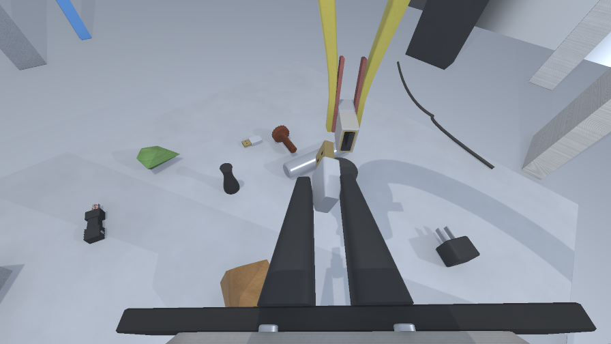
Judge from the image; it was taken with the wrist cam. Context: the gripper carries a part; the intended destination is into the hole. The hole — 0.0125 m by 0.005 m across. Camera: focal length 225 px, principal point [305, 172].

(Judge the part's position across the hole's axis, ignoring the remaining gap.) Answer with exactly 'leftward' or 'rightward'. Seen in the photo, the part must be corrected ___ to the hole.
rightward
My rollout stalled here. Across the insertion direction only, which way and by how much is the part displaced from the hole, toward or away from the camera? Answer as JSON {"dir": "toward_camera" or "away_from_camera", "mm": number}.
{"dir": "away_from_camera", "mm": 1}
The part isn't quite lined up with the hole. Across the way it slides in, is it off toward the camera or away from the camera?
away
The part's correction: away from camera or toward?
Toward the camera.
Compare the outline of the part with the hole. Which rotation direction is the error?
Clockwise
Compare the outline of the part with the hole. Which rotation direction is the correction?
Counterclockwise
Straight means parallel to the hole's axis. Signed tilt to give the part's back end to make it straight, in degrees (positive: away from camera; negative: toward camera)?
+2°
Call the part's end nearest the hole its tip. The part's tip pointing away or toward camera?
away
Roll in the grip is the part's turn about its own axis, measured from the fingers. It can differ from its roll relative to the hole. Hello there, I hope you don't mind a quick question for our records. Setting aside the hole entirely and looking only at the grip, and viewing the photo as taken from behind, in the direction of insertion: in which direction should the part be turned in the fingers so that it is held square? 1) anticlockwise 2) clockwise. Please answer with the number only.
1
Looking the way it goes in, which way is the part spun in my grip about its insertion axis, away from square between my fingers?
Clockwise
